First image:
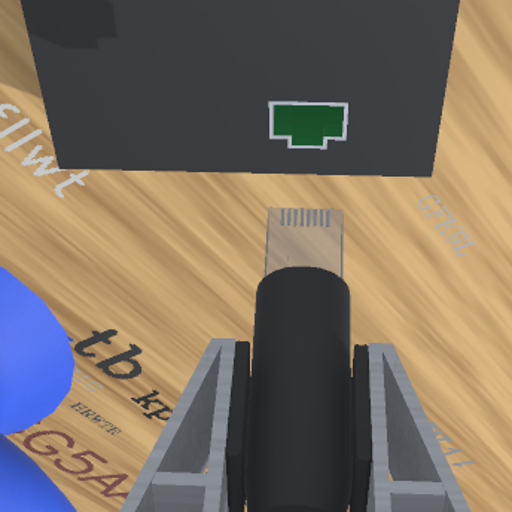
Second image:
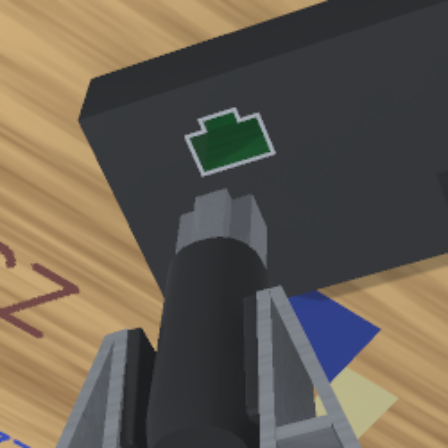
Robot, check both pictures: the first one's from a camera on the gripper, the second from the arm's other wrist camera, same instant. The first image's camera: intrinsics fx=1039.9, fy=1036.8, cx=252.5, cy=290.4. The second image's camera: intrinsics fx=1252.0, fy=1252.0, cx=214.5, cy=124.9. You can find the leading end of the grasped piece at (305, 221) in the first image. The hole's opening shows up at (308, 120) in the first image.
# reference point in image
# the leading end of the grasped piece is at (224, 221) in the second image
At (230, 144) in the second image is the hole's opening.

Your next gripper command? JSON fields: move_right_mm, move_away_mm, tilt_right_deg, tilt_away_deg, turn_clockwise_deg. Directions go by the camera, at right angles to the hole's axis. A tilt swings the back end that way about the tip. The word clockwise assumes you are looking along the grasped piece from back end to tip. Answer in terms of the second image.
{"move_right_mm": -0.1, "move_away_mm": -0.1, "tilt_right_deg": 0, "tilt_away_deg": 0, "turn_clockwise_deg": 0}
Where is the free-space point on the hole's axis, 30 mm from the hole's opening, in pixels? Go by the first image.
(304, 251)
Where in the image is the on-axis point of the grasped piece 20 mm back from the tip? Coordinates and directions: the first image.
(302, 322)
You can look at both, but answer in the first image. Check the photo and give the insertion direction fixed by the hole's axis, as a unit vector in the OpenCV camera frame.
[0.05, -0.78, 0.63]
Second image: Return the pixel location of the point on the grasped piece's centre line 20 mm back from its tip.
(217, 298)
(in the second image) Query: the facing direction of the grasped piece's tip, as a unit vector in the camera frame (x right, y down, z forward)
[0.05, -0.47, 0.88]
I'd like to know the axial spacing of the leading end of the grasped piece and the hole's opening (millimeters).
23.8
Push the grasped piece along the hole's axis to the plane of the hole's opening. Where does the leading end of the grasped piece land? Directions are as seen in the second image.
(230, 145)
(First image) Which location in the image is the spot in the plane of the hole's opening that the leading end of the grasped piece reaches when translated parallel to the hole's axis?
(308, 120)
